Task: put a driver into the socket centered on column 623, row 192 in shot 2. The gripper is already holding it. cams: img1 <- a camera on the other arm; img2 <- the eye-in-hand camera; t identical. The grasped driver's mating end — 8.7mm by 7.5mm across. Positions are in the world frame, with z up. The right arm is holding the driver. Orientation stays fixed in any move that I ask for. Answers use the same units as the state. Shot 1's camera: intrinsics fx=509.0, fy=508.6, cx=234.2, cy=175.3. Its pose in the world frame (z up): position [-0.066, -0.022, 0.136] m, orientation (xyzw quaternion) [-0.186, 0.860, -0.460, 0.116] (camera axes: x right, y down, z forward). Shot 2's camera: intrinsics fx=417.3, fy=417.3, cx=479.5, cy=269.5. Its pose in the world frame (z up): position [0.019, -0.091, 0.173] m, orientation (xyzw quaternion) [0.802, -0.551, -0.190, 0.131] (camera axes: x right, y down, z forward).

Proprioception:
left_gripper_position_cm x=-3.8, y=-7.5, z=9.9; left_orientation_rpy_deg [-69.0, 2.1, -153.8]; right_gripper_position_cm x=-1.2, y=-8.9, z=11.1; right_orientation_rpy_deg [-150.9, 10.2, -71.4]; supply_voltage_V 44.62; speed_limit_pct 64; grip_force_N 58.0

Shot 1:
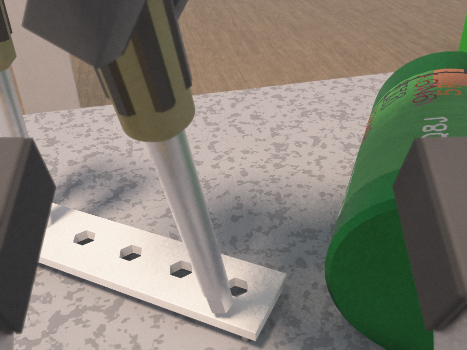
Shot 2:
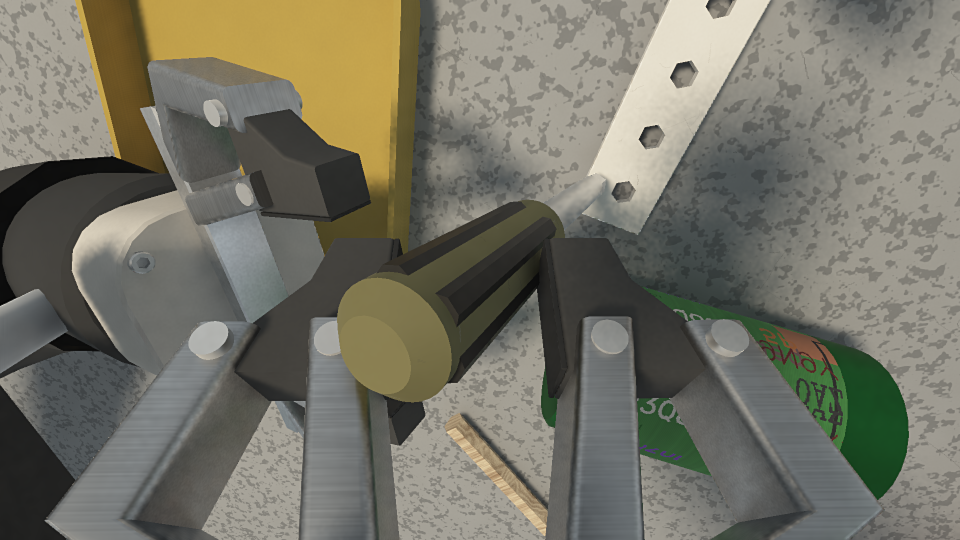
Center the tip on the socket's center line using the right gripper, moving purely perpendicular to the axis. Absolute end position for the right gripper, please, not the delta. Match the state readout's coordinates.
x=-1.2, y=-10.1, z=11.1
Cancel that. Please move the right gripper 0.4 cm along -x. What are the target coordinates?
x=-1.6, y=-8.9, z=11.1
